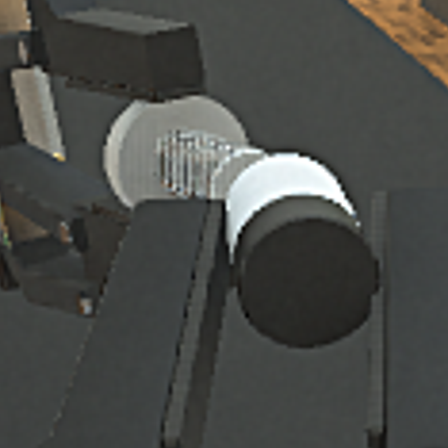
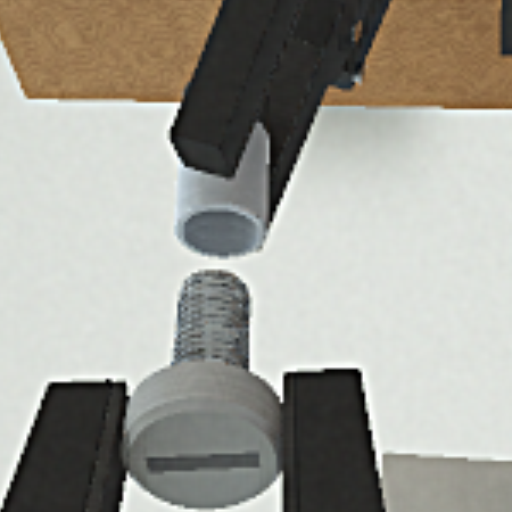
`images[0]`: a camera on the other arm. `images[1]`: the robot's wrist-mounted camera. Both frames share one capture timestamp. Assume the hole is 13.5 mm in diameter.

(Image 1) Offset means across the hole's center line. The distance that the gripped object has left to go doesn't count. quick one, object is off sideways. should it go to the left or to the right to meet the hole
to the right

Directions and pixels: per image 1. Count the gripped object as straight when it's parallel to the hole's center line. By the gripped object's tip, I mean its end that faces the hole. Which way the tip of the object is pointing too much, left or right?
It points too much to the right.

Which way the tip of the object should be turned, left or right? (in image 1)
It should be turned to the left.

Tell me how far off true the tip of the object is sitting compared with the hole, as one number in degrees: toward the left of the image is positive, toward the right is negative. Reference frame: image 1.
-19°
